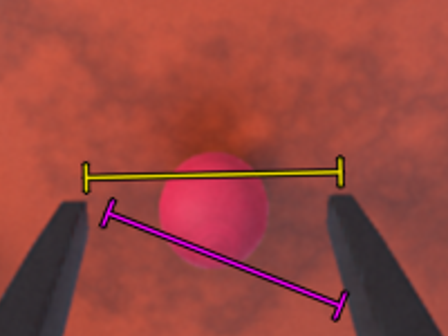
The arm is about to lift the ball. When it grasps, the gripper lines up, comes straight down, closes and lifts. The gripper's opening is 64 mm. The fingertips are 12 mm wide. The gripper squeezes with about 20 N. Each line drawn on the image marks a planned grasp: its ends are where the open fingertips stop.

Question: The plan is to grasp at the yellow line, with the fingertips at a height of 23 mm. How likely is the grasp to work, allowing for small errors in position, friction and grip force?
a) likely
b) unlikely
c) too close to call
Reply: b
